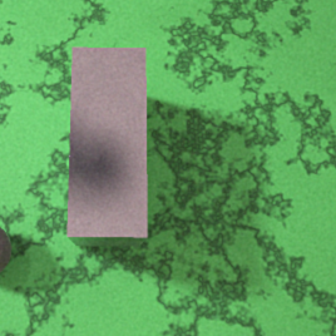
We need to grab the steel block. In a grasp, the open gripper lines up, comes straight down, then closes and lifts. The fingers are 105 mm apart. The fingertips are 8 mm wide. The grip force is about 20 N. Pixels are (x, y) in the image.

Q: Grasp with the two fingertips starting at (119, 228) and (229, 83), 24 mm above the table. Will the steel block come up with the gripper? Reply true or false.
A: false
